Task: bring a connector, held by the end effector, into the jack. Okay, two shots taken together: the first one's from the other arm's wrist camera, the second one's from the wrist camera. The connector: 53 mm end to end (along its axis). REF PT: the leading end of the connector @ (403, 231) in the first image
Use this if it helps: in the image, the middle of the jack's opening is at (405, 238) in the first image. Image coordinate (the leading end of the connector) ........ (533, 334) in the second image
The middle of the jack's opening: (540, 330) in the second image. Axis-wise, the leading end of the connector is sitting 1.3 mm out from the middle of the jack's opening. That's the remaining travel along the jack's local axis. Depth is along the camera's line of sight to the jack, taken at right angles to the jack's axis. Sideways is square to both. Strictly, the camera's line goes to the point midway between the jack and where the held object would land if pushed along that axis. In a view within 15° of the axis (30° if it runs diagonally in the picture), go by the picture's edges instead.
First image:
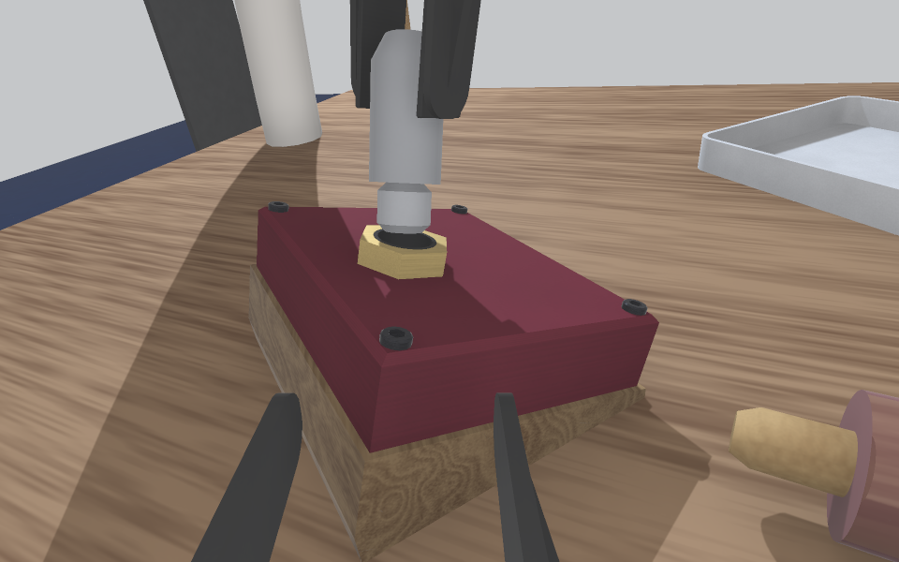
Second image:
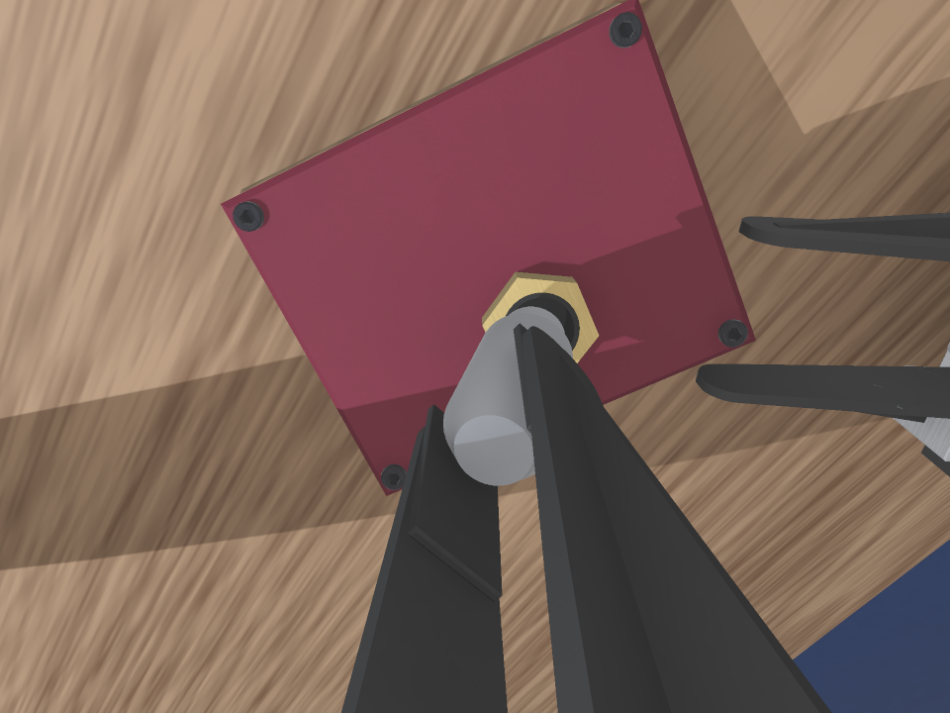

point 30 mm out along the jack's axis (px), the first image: (420, 132)
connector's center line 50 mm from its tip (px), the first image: (408, 50)
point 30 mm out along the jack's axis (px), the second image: (556, 371)
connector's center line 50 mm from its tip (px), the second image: (497, 440)
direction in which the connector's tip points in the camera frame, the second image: [0.20, -0.39, 0.90]
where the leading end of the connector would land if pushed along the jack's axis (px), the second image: (532, 333)
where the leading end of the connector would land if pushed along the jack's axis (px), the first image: (403, 236)
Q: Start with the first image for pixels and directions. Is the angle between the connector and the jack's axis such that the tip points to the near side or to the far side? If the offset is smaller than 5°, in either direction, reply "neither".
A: near side
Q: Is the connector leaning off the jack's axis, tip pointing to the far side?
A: no
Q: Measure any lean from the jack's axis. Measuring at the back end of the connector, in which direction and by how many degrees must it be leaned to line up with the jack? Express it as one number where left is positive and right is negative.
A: -6.4°
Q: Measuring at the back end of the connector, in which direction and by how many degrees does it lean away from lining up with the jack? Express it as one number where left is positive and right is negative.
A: +6.4°
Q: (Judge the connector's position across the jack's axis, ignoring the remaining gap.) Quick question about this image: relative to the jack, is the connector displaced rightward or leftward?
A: It's displaced leftward.
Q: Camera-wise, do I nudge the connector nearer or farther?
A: nearer
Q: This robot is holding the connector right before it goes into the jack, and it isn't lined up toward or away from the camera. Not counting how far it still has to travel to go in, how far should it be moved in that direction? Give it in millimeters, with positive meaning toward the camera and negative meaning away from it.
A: +2 mm
